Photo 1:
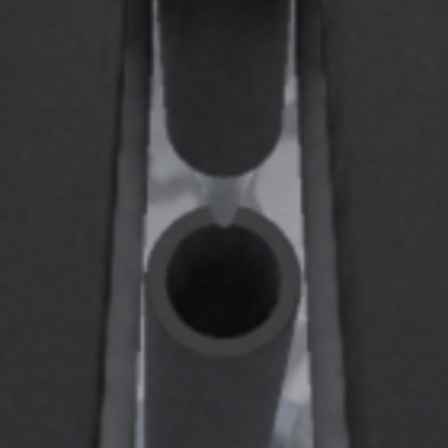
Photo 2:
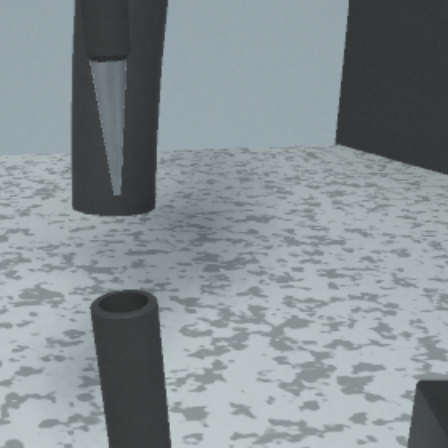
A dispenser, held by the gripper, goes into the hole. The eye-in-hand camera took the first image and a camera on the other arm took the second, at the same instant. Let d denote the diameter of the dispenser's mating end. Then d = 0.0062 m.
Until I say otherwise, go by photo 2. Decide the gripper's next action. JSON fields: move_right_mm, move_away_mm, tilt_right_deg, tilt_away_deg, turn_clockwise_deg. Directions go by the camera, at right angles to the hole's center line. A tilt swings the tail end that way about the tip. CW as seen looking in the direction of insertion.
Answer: {"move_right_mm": -1.1, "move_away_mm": -0.7, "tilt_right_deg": -2, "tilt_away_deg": -1, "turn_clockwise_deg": 0}
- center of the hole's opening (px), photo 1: (223, 280)
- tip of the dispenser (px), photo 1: (224, 218)
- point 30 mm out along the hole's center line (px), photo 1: (235, 163)
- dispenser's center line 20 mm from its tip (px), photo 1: (223, 139)
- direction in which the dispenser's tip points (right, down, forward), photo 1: [0.00, 0.48, 0.88]
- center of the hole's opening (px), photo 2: (123, 302)
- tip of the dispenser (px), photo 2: (117, 194)
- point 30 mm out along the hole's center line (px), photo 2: (105, 146)
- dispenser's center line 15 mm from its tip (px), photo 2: (111, 109)
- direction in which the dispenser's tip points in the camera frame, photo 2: [0.04, 0.89, 0.46]
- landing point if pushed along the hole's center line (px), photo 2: (129, 300)
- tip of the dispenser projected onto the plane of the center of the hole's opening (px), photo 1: (216, 295)
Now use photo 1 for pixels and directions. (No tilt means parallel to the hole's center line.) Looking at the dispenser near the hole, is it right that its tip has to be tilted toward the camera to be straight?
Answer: Yes
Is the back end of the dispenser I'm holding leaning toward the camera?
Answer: Yes.
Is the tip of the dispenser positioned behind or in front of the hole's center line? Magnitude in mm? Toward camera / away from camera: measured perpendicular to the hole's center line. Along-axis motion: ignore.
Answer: in front, 1.3 mm
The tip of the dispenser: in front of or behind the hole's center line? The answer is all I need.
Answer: in front
